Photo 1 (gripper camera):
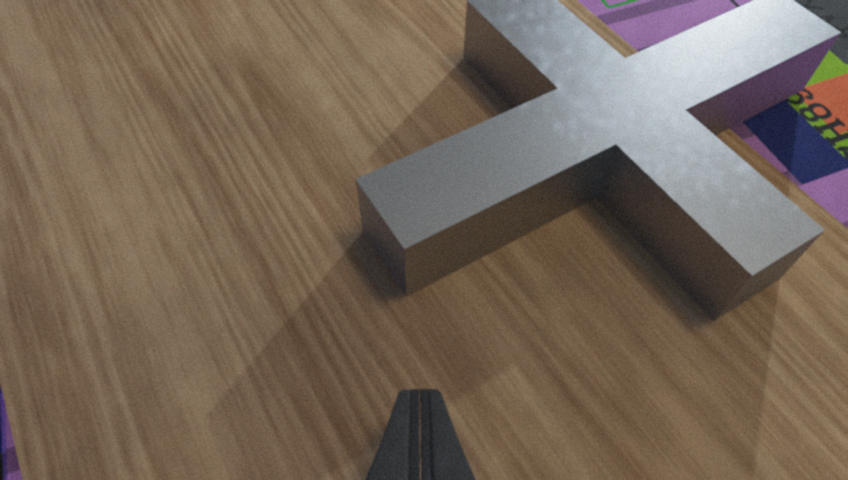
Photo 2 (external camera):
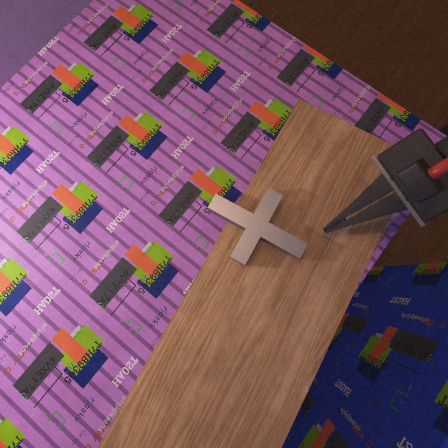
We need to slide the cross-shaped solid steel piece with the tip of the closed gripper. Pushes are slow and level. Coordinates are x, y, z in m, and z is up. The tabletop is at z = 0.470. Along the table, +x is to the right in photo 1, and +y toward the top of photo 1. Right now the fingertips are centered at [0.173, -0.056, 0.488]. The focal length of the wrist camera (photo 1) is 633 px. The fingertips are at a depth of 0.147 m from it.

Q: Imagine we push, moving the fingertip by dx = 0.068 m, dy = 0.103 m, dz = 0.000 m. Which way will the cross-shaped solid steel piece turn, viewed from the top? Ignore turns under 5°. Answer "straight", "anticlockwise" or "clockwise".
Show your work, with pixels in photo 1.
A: The push goes from [419, 395] to [630, 87].
In photo 1, it goes mostly up.
The center of mass is at [610, 128]. Projected to the push's height, it's at [614, 115].
The push's line passes through the center of mass.
Pushing up, through the center of mass, slides it with almost no turn.
Answer: straight
